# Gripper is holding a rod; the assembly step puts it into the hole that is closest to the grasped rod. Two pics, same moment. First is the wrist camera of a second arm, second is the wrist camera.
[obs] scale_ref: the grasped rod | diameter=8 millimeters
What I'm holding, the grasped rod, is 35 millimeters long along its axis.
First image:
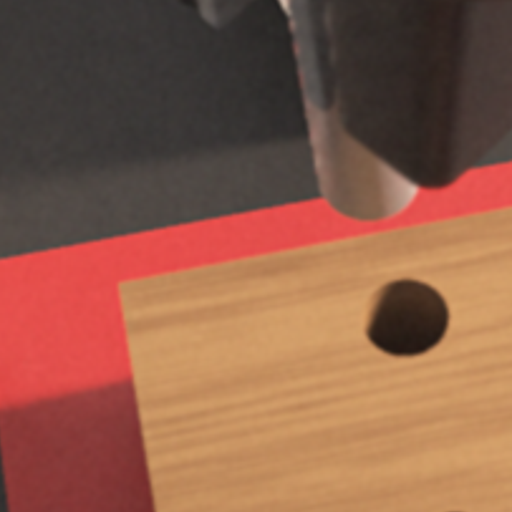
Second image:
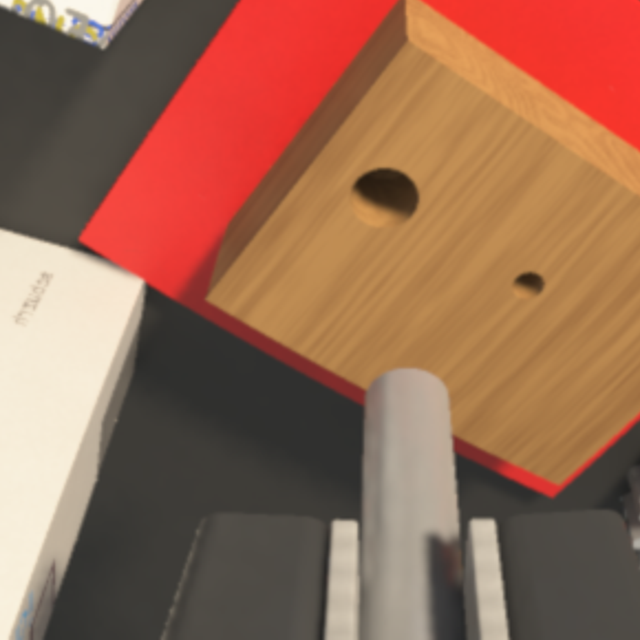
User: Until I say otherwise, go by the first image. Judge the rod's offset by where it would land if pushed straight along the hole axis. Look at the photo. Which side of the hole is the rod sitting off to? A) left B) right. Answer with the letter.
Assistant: A
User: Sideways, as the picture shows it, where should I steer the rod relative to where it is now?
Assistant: Further right
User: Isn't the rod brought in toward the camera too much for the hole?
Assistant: Yes
